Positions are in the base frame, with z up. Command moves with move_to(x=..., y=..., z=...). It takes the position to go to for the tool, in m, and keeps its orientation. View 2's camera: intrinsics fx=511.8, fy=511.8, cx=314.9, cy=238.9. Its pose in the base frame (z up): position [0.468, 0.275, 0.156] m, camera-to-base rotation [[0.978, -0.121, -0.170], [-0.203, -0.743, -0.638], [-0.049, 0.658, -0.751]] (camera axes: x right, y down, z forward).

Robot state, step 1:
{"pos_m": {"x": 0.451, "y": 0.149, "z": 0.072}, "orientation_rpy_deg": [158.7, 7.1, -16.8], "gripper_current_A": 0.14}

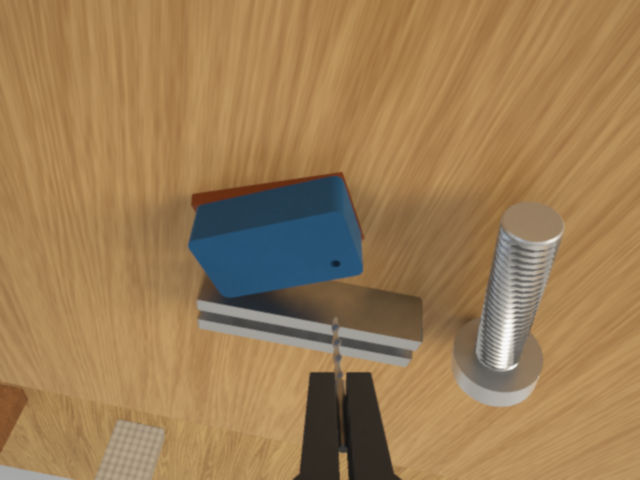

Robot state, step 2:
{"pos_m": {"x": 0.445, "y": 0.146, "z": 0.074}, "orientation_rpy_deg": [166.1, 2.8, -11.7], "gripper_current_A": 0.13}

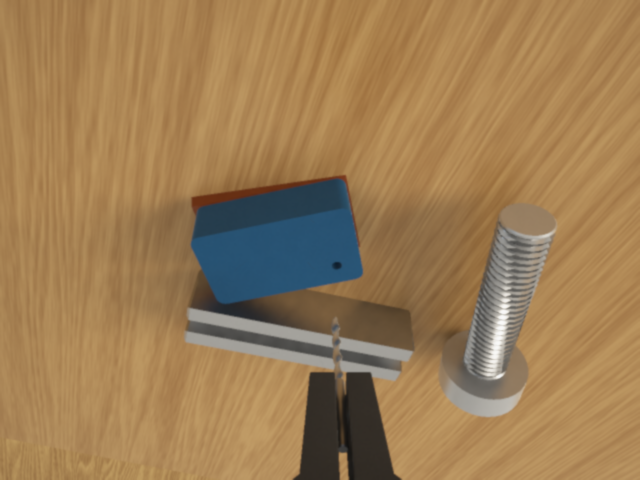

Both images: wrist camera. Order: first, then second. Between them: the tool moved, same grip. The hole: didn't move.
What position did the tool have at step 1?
{"x": 0.451, "y": 0.149, "z": 0.072}
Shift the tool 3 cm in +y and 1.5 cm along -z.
move_to(x=0.445, y=0.176, z=0.059)
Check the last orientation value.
[166.1, 2.8, -11.7]
